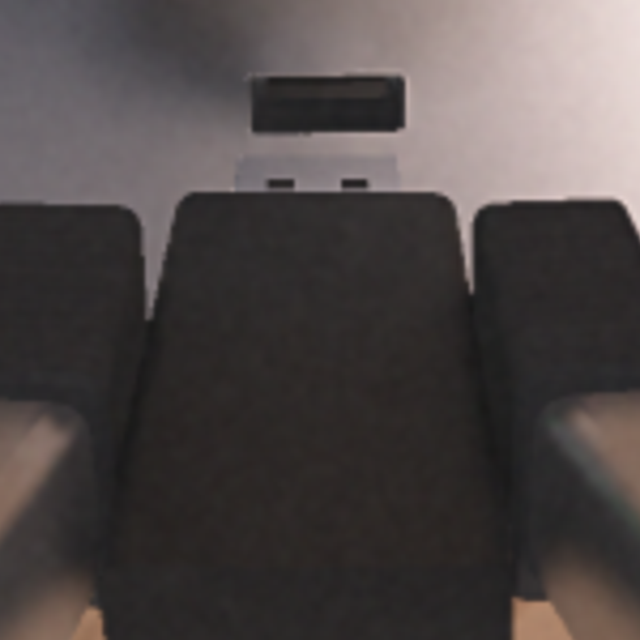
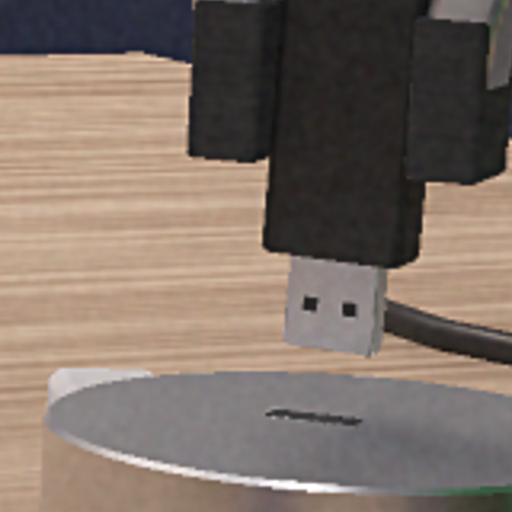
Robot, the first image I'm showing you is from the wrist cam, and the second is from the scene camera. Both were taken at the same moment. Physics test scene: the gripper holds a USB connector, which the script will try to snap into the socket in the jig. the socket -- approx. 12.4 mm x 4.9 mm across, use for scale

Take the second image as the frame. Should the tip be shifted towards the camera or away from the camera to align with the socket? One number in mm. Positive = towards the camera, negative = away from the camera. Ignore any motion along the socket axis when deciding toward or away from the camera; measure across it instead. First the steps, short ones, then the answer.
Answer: The second image: tip at (331, 348), socket at (314, 417)
The first image: tip at (318, 181), socket at (327, 104)
Let g be the gap along the axis, d the offset away from the second image's camera, and s the offset to the right in the second image
s ≈ 1.7 mm
In the second image it looks 9.1 mm out along the axis: 0.98 g + 0.19 d = 9.1
In the first image it looks 5.8 mm out along the axis: 0.37 g + 0.9 d + 0.25 s = 5.8
Solving: g = 8.8 mm, d = 2.3 mm
=> 2.3
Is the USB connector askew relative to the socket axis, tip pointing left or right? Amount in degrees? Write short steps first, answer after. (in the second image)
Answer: Tip at (331, 348)
30 mm back along its center line: (352, 116)
If it were straight, that would be at (346, 116)
The difference has a component of 6.5 px right
At about 7.91 px/mm, that's 6.5 / 7.91 = 0.8 mm
Its tail end leans asin(0.8 / 30) = 2° that way, so its tip points left
=> Left, 2 degrees
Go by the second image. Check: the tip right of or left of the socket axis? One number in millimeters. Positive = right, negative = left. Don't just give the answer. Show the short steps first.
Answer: Tip at (331, 348), socket at (314, 417)
Gap along the axis ≈ 8.8 mm
Pushed straight in, it lands at (327, 414)
Its miss has a component of 12.9 px right
Scale that way ≈ 7.82 px/mm
Offset = 12.9 / 7.82 = 1.6 mm
=> 1.6
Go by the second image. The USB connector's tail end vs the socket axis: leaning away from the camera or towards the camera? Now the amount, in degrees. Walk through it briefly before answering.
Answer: If it were straight, the USB connector would be seen about 80° from end-on
It's seen about 80° from end-on
Its tail end leans 80 - 80 = 0°
=> 0 degrees
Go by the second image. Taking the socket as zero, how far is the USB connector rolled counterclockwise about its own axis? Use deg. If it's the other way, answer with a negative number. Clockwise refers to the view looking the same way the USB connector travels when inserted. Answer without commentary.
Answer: -1
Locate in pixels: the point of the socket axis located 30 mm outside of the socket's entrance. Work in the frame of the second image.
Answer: (328, 186)
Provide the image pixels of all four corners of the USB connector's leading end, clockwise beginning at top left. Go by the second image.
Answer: (281, 344), (293, 339), (381, 351), (370, 357)
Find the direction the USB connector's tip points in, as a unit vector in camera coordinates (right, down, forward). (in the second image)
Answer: [-0.07, 0.98, 0.21]
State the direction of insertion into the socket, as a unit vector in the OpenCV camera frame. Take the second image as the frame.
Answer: [-0.04, 0.98, 0.20]
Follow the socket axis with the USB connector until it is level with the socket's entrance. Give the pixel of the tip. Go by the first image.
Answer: (317, 136)
